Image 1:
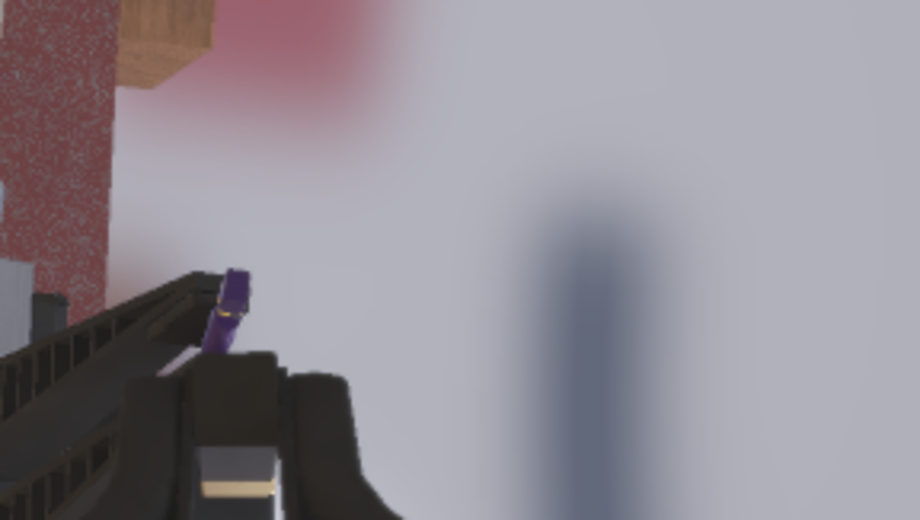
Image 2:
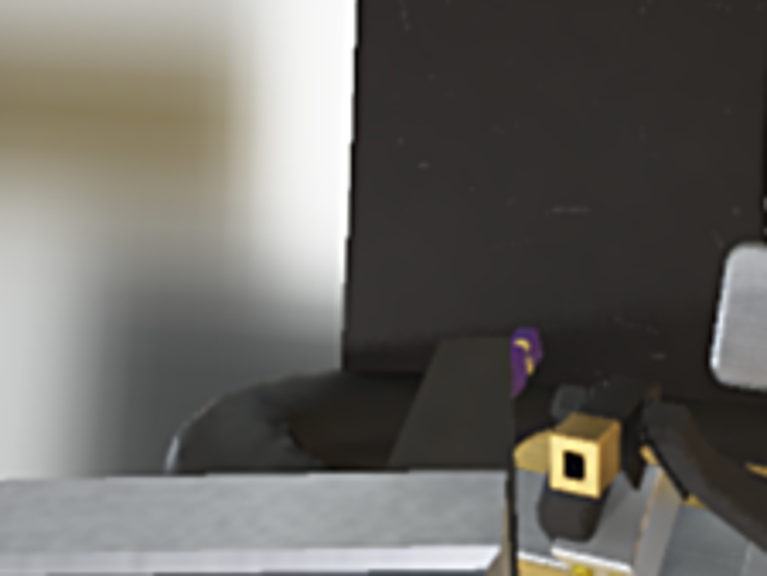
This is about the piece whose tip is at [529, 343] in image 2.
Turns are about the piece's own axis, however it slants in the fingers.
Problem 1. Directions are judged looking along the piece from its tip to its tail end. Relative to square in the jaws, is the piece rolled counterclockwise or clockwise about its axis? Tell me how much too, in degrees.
8° clockwise

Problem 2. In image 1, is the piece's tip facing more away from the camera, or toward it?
toward
